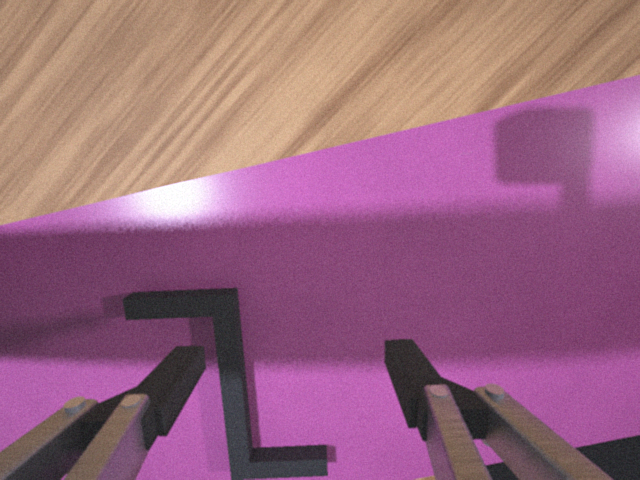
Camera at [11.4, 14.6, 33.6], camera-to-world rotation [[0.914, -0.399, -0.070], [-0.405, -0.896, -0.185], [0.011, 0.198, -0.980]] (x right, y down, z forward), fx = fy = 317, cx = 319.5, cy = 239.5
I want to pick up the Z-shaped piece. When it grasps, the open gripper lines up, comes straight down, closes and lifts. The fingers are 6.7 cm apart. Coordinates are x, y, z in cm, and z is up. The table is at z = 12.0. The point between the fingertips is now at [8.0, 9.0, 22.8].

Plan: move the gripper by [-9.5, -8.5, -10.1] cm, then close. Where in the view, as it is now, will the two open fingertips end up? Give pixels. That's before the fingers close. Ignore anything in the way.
[192, 421] and [281, 418]

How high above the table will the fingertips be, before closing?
0.7 cm

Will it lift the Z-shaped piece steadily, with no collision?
Yes
